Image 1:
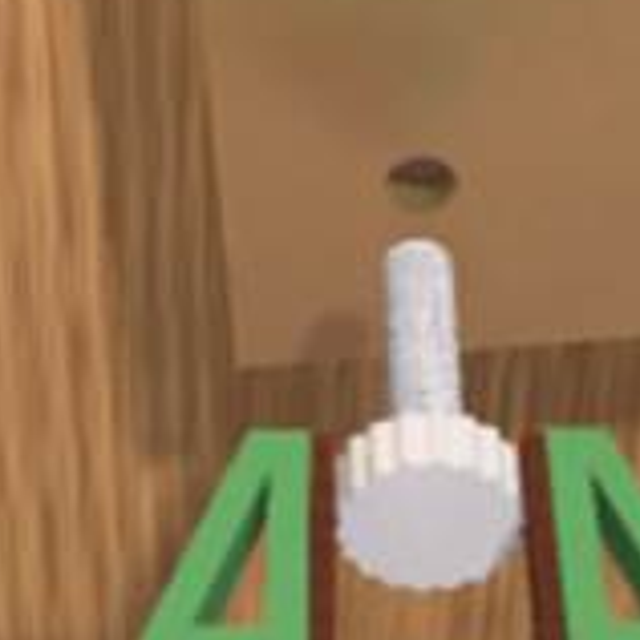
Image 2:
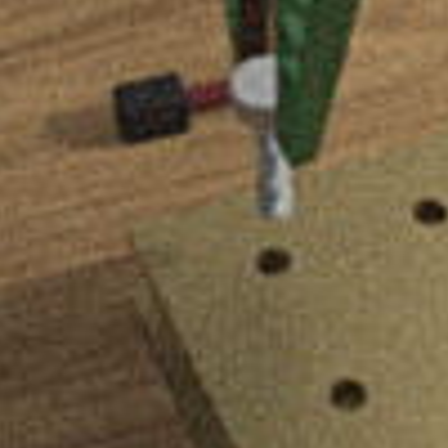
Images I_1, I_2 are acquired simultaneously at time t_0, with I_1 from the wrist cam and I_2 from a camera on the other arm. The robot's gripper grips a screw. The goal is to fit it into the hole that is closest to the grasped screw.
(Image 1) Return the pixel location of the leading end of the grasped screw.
[416, 264]

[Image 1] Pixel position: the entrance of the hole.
[420, 185]

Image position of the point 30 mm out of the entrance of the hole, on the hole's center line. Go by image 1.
[462, 497]

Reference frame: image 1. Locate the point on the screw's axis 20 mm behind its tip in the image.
[427, 480]

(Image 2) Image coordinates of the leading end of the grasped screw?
[274, 209]

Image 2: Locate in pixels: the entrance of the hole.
[272, 261]

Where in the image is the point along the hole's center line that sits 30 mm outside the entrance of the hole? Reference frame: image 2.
[271, 110]

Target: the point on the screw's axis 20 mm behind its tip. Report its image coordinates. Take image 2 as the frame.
[272, 103]

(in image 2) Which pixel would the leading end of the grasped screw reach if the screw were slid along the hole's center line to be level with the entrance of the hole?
[274, 254]

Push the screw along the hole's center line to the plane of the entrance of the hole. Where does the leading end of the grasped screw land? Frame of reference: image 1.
[405, 178]

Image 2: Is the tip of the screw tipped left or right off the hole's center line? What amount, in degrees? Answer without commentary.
Right, 0.8°

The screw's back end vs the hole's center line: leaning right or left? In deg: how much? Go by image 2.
Left, 0.8°

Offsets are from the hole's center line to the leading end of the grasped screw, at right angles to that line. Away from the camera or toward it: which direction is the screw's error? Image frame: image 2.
Away from the camera.

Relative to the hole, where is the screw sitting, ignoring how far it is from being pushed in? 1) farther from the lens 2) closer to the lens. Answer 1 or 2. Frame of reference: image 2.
1

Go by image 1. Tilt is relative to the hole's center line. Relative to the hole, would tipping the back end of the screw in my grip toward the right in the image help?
Yes

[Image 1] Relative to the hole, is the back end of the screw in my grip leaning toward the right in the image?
No
